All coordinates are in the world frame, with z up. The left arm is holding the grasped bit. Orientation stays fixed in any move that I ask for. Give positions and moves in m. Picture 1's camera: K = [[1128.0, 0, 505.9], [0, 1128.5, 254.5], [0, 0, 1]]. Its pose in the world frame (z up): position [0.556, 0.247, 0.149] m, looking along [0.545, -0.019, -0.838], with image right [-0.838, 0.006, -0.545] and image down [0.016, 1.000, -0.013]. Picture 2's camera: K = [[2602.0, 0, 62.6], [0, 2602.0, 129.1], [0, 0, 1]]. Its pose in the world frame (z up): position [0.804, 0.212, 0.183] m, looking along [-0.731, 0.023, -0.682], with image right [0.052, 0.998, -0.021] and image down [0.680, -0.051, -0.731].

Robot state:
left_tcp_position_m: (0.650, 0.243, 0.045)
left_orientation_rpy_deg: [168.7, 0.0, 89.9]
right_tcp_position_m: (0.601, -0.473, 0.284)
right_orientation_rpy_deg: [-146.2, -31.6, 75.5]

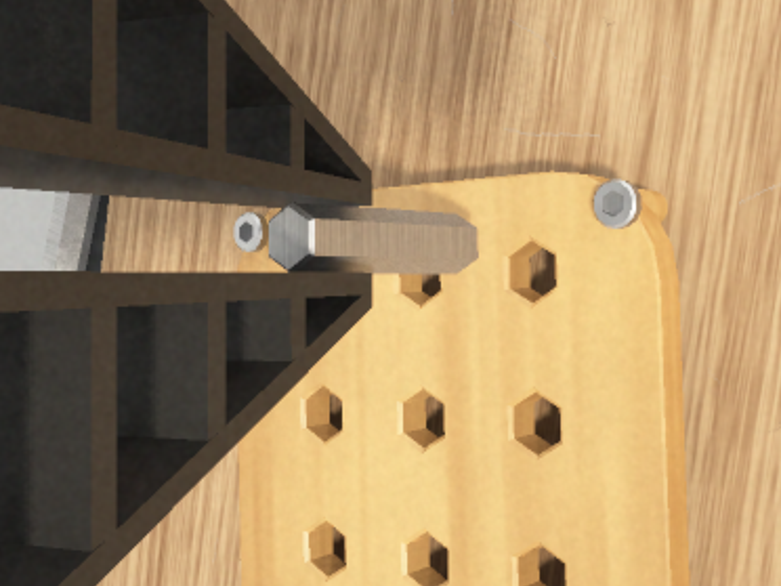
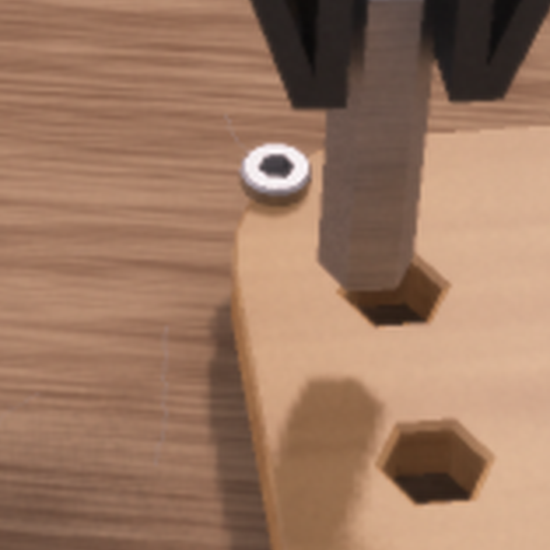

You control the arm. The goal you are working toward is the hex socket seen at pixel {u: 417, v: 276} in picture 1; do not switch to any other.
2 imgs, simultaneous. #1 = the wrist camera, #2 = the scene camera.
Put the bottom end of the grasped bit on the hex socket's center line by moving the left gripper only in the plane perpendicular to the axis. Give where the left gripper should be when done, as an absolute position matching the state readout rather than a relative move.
(0.665, 0.248, 0.045)
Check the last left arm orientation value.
[168.7, 0.0, 89.9]
